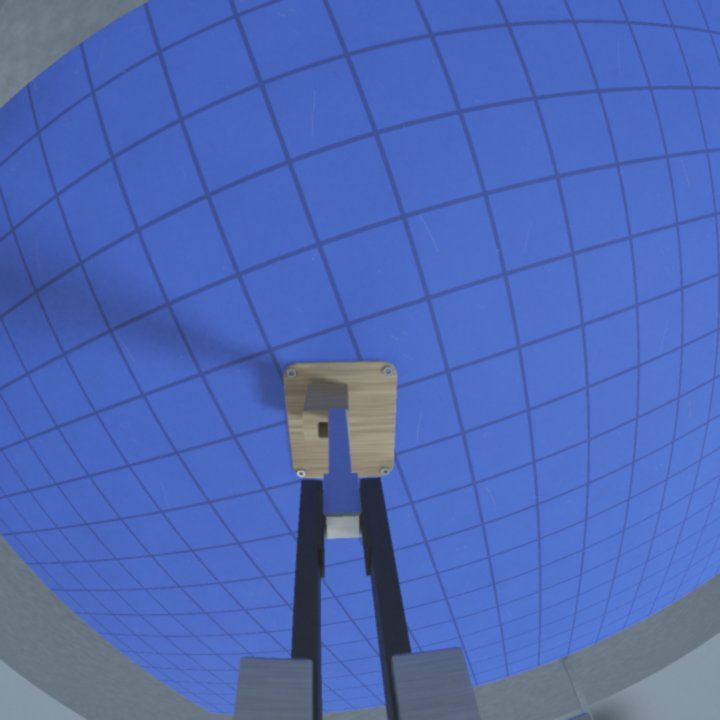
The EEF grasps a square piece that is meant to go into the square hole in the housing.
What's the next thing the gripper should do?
Move the square piece 5.3 mm left and 11.5 mm to the far side. Then guide it straight in.
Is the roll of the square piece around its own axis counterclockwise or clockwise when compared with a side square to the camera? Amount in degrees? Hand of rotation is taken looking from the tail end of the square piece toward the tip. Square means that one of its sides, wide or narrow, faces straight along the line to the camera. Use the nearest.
Clockwise, 0.9 deg
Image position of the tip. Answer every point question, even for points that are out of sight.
[337, 415]
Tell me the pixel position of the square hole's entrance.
[326, 430]
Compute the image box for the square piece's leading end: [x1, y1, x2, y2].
[329, 408, 345, 422]
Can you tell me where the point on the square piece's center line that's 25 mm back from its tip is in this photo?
[338, 444]
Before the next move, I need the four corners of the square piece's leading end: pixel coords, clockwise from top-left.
[329, 408], [345, 408], [345, 422], [329, 422]
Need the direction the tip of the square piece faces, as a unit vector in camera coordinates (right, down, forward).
[-0.07, -0.38, 0.92]
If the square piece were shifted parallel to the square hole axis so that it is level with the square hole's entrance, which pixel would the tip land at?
[337, 412]
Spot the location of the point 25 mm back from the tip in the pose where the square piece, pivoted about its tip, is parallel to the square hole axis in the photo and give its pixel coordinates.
[337, 443]
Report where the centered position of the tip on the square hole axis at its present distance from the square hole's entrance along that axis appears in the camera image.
[326, 434]
